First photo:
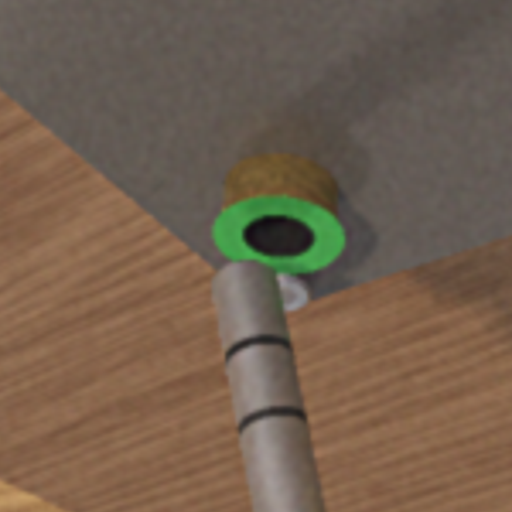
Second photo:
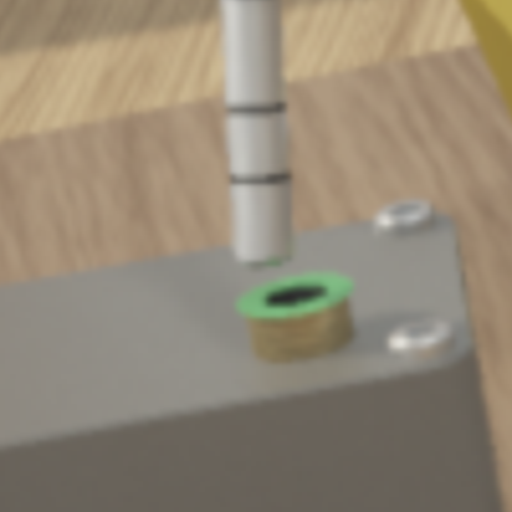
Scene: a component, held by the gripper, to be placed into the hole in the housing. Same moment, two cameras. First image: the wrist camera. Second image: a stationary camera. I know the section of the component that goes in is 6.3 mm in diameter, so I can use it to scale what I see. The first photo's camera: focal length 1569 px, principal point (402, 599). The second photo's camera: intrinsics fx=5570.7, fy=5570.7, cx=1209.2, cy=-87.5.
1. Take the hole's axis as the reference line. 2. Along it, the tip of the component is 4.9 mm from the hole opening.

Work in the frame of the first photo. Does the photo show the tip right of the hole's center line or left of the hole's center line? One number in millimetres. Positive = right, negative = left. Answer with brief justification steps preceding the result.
Tip at (242, 272), hole at (278, 236)
Gap along the axis ≈ 4.9 mm
Pushed straight in, it lands at (245, 230)
Its miss has a component of 33.7 px left
Scale that way ≈ 10.44 px/mm
Offset = 33.7 / 10.44 = 3.2 mm
Answer: -3.2
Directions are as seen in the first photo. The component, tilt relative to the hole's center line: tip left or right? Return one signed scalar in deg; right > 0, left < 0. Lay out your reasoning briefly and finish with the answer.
Tip at (242, 272)
20 mm back along its center line: (279, 457)
If it were straight, that would be at (231, 460)
The difference has a component of 47.7 px right
At about 11.16 px/mm, that's 47.7 / 11.16 = 4.3 mm
Its rear end leans asin(4.3 / 20) = 12° that way, so its tip points left
Answer: -12
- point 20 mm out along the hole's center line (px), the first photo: (269, 418)
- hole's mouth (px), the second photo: (295, 295)
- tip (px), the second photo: (265, 264)
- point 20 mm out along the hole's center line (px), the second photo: (263, 121)
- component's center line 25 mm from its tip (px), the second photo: (252, 32)
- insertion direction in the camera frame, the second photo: [0.13, 0.95, 0.28]
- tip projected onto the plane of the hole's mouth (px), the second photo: (273, 306)
